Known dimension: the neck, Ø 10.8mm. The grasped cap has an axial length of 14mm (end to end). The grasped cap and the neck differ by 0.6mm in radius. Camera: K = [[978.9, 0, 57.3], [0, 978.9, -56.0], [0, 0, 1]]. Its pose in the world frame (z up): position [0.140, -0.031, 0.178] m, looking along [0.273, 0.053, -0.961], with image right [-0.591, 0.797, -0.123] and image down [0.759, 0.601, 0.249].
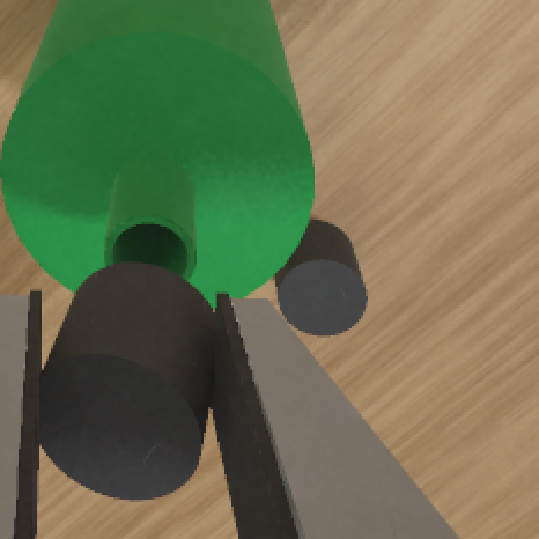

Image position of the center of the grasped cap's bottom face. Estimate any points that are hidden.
[144, 327]

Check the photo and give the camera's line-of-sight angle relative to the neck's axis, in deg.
32°

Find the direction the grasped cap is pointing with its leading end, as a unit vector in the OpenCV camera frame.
[0.28, -0.29, 0.92]

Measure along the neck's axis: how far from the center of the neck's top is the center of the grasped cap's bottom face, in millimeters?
11.9 mm

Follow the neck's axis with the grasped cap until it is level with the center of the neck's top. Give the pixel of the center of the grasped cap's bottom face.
[148, 263]

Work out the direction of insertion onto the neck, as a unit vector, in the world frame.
[0.00, 0.00, -1.00]

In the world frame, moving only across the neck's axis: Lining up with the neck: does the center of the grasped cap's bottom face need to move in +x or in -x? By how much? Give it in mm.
-x, 0.7 mm

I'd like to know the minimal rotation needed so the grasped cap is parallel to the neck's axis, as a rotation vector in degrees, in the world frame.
[-6, -8, 0]

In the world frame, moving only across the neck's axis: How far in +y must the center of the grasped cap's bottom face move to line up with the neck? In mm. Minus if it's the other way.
-0.4

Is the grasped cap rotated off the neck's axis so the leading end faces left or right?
Right

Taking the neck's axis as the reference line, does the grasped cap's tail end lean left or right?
Left

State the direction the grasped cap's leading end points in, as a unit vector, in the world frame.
[-0.13, 0.10, -0.99]

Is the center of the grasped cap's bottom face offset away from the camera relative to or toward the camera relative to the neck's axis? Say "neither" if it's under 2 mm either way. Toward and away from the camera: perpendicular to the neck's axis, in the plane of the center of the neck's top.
neither

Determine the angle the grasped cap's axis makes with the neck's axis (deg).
10°
